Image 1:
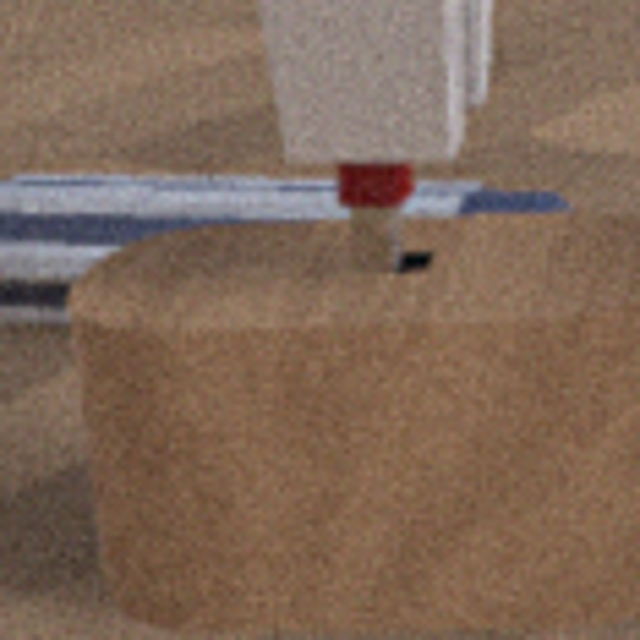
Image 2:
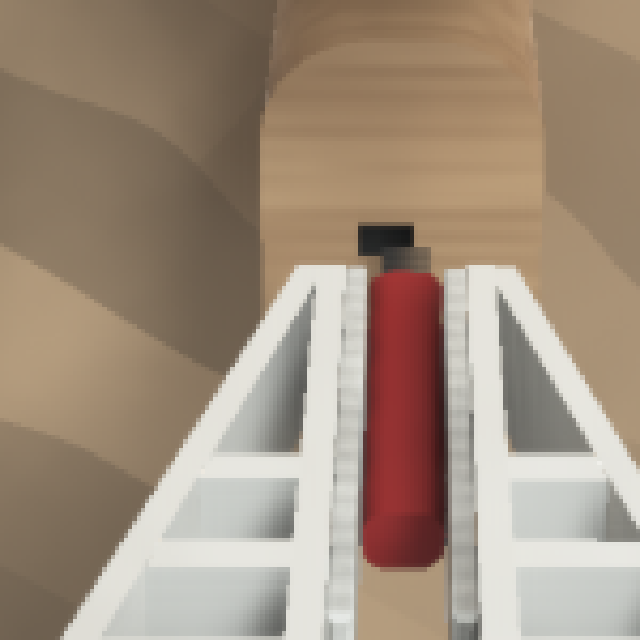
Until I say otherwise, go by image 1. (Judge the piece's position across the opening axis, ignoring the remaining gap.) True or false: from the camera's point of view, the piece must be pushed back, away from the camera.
True

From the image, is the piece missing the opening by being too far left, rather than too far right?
Yes

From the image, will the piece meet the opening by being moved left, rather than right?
No

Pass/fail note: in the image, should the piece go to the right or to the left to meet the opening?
To the right
